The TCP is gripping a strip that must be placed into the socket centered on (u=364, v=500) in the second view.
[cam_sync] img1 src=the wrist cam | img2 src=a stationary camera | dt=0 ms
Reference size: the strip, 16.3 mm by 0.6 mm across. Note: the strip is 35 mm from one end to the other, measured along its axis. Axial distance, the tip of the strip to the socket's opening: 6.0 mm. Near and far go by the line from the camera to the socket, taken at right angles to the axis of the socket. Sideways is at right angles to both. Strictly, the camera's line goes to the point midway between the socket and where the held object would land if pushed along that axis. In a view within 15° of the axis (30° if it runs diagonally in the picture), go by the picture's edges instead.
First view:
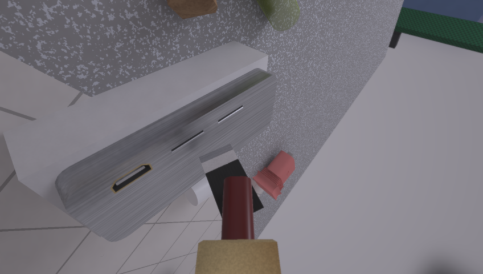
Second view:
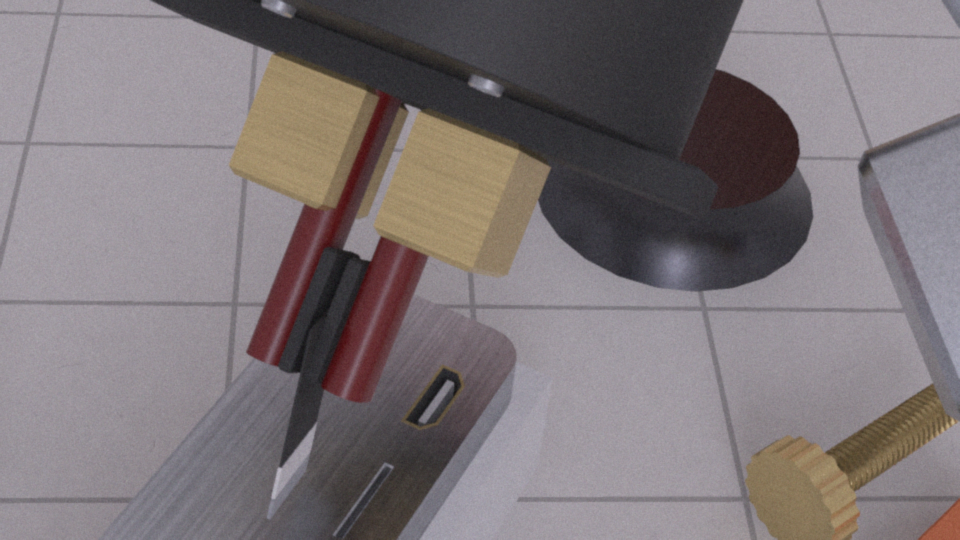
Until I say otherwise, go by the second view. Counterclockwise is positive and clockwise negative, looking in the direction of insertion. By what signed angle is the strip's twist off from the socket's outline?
+9.2°

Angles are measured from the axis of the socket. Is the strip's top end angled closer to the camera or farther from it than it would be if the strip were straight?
It's angled farther from the camera.

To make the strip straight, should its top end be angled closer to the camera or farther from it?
It should be angled closer to the camera.

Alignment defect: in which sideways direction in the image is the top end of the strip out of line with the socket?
Right

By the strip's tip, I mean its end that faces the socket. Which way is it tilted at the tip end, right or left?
left

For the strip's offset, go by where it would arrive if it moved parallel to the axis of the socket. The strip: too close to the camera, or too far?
Too close

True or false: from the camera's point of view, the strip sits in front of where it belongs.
True

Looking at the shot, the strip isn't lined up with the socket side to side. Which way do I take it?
Right

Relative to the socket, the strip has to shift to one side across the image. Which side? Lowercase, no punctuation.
right

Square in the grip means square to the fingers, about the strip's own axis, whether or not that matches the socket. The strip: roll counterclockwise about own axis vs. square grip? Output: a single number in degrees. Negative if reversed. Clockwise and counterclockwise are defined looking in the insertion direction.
9.3
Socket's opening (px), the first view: (188, 140)
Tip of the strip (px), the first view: (214, 150)
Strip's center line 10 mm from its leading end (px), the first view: (221, 166)
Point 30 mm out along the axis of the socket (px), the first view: (236, 182)
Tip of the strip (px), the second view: (286, 493)
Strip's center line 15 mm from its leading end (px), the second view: (304, 418)
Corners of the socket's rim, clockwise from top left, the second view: (385, 464), (391, 467), (341, 537), (335, 534)
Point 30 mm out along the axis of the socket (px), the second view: (367, 386)
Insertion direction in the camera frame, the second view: [-0.07, 0.70, 0.71]
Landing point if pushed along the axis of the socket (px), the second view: (287, 514)
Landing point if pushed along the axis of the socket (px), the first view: (207, 144)
